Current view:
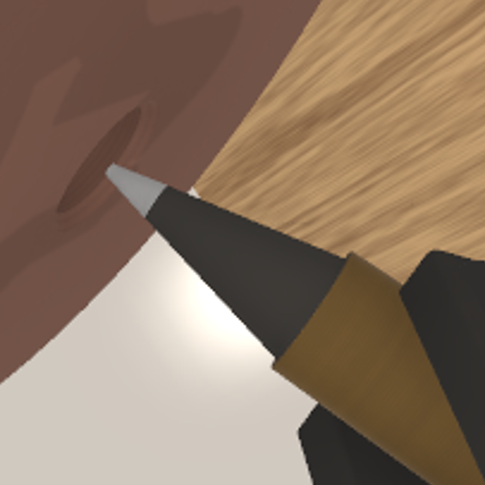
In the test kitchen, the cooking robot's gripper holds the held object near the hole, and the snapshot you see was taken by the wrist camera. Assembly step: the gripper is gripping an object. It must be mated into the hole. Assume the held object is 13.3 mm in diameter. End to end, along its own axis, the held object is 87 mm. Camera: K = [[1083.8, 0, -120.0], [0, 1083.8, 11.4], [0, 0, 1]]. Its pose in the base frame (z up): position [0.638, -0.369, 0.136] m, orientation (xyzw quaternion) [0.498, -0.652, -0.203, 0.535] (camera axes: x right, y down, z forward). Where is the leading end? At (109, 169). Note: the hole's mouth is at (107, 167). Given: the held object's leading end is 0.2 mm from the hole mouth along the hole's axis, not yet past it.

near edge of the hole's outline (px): (92, 155)
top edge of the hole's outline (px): (149, 113)
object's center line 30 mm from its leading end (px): (386, 361)
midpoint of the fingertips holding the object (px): (407, 357)
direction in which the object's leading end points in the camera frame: [-0.76, -0.53, 0.38]
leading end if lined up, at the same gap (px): (109, 168)
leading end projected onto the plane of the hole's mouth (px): (107, 167)

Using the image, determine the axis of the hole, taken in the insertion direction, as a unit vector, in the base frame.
[-0.25, 0.24, -0.94]

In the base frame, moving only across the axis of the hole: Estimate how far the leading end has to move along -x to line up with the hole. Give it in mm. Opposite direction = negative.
0.0

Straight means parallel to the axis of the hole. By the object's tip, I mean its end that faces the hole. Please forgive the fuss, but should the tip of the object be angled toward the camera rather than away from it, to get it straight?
No

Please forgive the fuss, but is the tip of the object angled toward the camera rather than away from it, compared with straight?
Yes

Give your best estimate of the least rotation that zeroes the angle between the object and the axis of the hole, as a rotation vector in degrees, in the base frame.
[-5, 4, 2]
